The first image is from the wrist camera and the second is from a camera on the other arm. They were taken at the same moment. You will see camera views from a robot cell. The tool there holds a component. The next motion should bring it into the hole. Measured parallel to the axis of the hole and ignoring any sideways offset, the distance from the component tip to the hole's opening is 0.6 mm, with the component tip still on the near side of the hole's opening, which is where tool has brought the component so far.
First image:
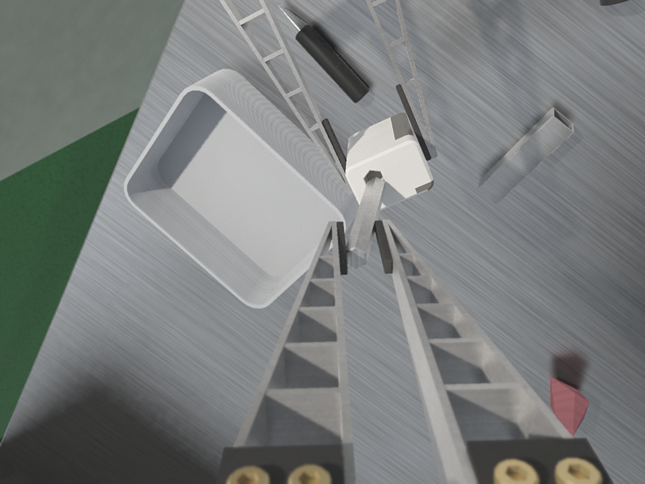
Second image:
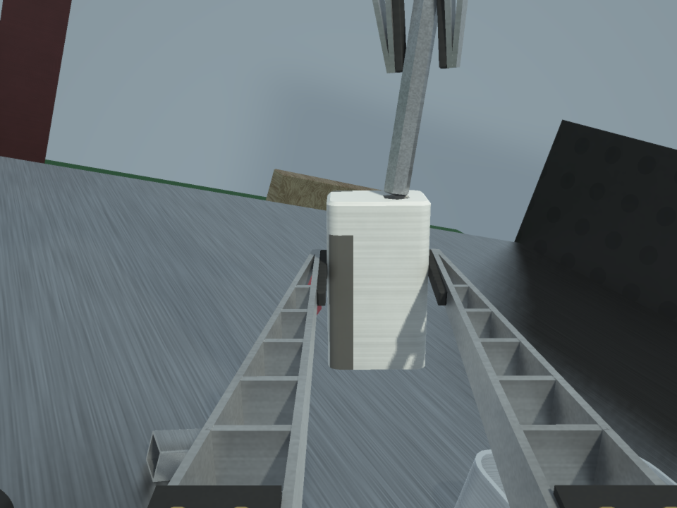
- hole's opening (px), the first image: (374, 179)
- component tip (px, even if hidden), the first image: (376, 185)
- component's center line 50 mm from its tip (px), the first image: (358, 248)
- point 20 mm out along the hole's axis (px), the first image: (375, 198)
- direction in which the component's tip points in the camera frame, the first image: [0.19, -0.45, 0.87]
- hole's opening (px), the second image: (396, 196)
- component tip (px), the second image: (395, 193)
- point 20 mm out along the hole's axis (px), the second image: (397, 125)
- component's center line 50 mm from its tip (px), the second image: (425, 10)
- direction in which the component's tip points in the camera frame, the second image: [-0.14, 0.95, 0.27]
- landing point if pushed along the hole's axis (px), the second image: (395, 195)
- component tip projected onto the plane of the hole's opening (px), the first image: (376, 185)
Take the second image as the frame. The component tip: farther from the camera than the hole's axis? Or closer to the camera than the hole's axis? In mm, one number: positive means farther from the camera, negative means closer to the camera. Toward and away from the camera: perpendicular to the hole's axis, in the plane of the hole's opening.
2
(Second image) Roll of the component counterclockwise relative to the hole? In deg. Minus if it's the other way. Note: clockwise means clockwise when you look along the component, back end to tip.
-22
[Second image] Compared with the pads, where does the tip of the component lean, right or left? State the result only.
left
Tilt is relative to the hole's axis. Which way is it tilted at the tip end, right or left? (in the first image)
right
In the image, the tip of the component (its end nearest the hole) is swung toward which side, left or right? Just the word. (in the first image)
right
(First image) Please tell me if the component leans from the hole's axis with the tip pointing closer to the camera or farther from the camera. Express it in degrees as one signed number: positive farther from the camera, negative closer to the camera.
-3
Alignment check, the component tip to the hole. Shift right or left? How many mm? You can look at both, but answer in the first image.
left, 1 mm
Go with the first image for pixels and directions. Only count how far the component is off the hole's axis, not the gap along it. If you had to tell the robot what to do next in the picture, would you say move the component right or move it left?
I'd say move it left.
